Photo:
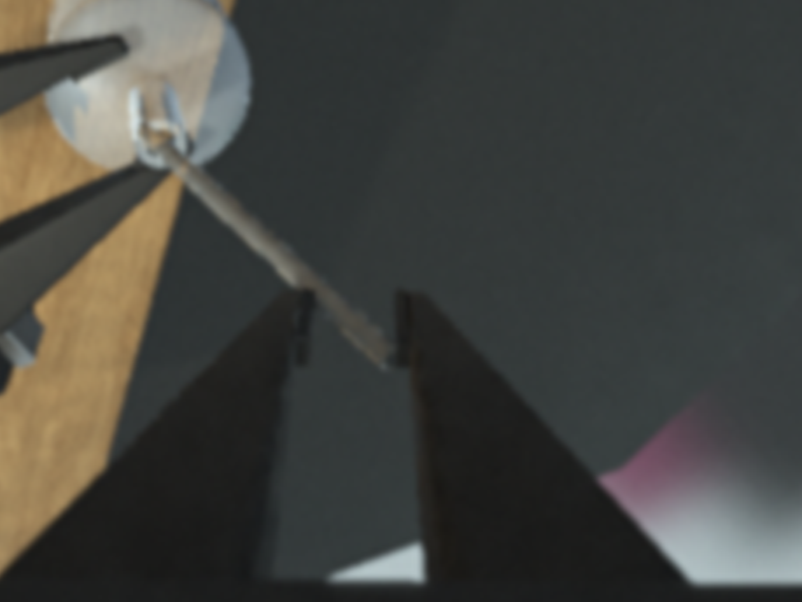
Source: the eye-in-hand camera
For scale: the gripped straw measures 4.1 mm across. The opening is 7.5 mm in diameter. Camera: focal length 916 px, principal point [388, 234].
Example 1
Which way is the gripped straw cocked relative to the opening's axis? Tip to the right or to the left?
left
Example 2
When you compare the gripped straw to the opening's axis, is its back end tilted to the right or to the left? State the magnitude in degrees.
right, 19°
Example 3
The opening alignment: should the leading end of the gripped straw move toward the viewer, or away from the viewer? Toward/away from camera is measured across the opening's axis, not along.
away
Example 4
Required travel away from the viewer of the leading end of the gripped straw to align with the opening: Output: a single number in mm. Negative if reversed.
+7
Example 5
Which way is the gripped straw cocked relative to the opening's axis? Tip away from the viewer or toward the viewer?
toward
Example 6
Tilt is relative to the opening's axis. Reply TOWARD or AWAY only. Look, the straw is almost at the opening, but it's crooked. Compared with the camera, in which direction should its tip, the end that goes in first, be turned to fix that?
AWAY
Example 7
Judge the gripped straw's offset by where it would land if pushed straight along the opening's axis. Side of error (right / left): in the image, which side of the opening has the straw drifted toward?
Left
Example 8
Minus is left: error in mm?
-3 mm
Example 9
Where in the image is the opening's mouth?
[161, 143]
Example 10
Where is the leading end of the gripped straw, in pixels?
[143, 130]
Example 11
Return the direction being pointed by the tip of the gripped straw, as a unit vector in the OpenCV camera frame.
[-0.58, -0.44, 0.68]
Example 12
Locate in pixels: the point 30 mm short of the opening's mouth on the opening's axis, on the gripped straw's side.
[171, 195]
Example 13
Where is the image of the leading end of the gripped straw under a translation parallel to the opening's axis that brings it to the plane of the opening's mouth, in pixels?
[142, 119]
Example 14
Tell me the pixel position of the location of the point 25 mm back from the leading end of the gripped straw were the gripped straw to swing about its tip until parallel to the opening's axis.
[150, 173]
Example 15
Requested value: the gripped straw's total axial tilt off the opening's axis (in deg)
19°
